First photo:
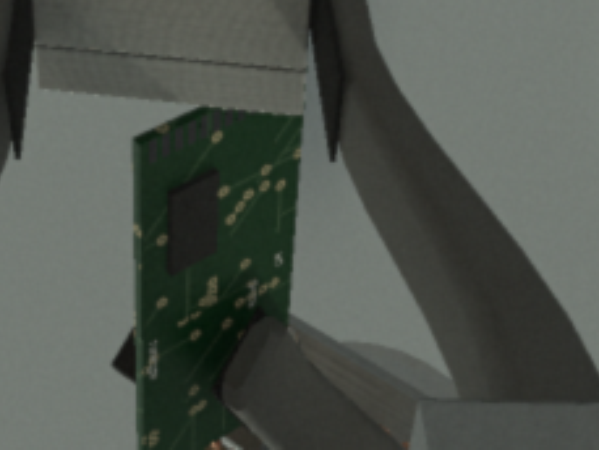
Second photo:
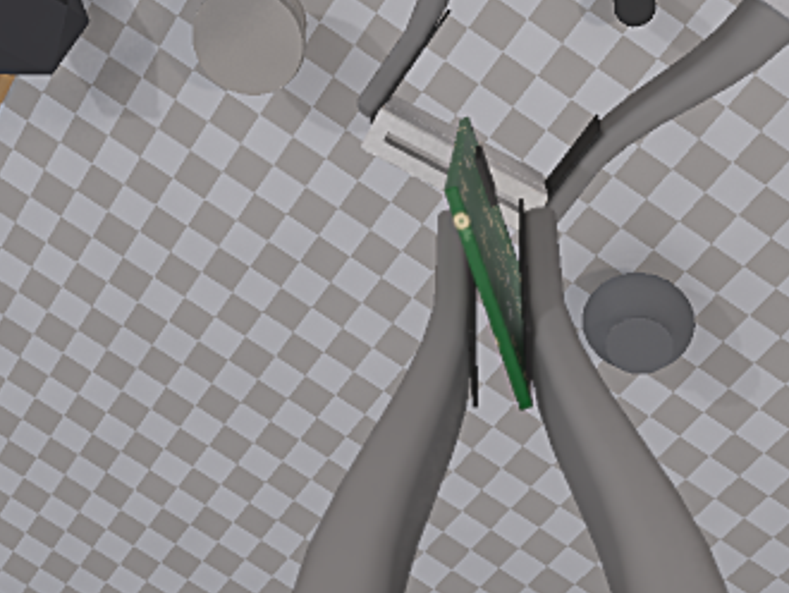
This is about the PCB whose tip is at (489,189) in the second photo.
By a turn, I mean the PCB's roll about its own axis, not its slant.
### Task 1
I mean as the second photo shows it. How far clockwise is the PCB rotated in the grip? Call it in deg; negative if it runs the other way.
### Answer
-17

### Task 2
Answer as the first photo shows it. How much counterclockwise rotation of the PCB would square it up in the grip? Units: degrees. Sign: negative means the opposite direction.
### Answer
17

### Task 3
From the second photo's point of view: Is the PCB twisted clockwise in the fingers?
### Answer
No

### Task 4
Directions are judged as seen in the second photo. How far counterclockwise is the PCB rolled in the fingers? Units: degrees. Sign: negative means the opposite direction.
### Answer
17
